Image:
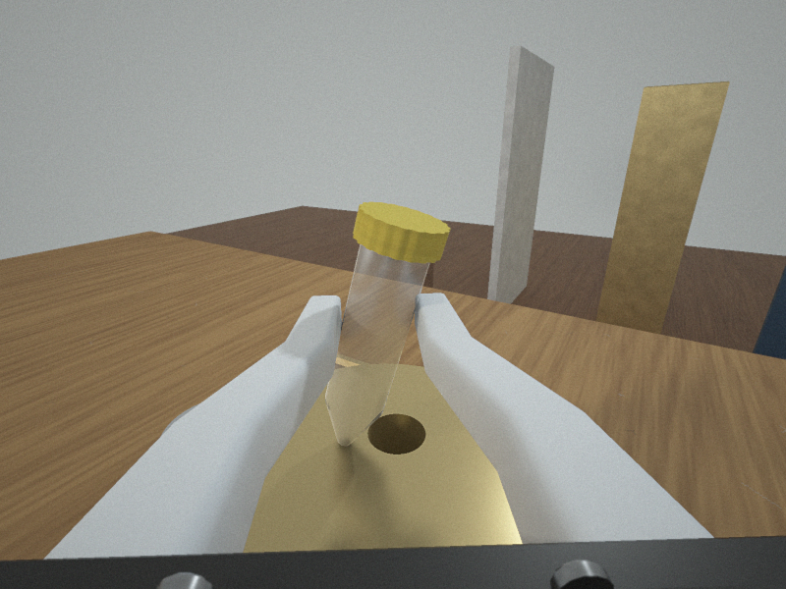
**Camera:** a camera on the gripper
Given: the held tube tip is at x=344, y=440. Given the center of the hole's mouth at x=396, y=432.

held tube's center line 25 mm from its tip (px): x=360, y=381
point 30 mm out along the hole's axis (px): x=396, y=357
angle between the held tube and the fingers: 86.7°
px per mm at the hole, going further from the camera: 2.0
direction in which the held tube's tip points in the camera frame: [-0.24, 0.88, 0.41]
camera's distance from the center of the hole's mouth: 14.5 cm

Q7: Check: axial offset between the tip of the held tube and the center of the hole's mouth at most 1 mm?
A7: yes
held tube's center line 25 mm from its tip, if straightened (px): x=340, y=377
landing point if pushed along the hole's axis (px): x=344, y=442
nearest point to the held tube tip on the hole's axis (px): x=396, y=431

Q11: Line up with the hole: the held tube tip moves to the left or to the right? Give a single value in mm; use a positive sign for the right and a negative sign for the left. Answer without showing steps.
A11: 17.9

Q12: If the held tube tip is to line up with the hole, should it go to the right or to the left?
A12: right

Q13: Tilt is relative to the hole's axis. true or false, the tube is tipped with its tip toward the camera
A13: false

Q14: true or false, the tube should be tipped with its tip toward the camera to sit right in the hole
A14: true

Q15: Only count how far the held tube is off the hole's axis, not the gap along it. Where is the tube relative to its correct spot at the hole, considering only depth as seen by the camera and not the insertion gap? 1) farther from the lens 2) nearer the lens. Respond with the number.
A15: 2
